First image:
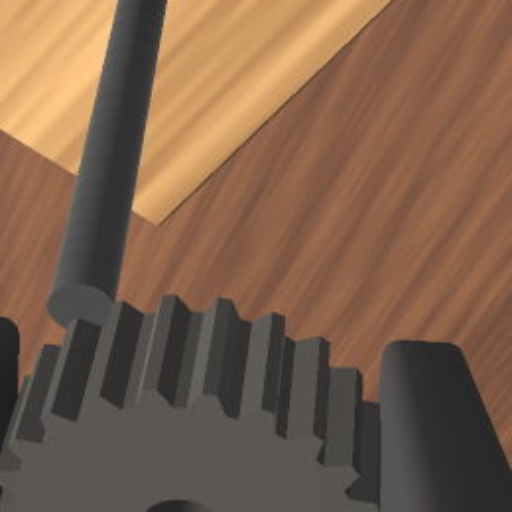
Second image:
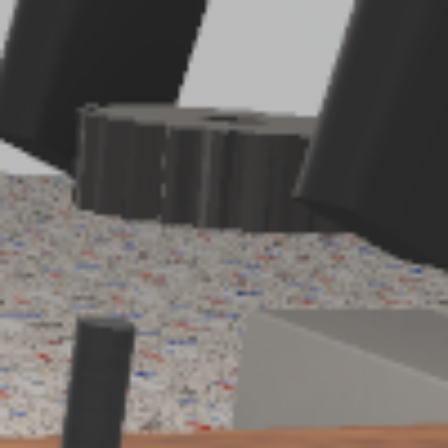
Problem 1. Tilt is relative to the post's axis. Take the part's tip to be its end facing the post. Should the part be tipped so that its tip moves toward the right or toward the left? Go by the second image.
Its tip should move toward the left.
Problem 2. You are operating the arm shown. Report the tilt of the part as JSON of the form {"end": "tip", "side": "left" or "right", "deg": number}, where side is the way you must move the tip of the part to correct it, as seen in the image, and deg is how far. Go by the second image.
{"end": "tip", "side": "left", "deg": 3}
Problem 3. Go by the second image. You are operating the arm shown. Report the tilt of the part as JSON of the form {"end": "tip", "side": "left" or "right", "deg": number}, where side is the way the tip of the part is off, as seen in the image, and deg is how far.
{"end": "tip", "side": "right", "deg": 3}
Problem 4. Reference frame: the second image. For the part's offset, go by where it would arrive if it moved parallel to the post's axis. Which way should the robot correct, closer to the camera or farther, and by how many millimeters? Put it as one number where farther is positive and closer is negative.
+5.4 mm
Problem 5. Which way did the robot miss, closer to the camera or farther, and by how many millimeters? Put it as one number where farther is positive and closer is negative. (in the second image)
-5.4 mm
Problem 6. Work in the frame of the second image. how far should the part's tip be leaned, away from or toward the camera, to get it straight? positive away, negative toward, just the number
+2°
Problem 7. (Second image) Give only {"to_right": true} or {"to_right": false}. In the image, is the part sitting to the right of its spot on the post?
{"to_right": true}
